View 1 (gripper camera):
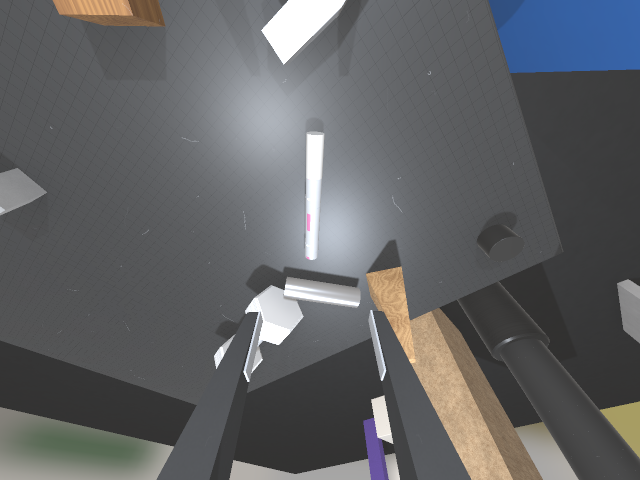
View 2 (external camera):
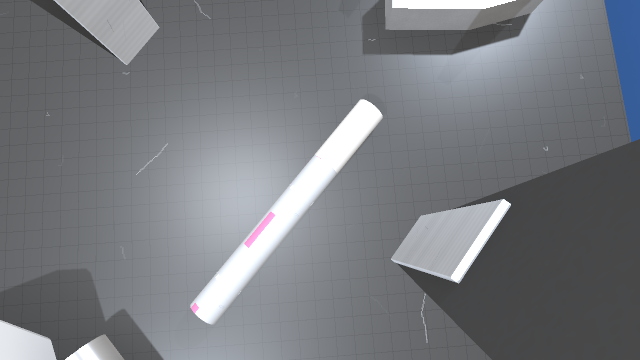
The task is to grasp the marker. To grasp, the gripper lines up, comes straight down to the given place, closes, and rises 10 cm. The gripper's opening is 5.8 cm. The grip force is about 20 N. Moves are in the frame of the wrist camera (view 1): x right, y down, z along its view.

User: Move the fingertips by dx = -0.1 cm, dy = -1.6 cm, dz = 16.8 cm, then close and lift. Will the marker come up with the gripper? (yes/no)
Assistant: no

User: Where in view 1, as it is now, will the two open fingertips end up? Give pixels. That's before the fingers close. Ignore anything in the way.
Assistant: (294, 259) and (339, 259)

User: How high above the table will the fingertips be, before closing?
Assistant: 0.4 cm
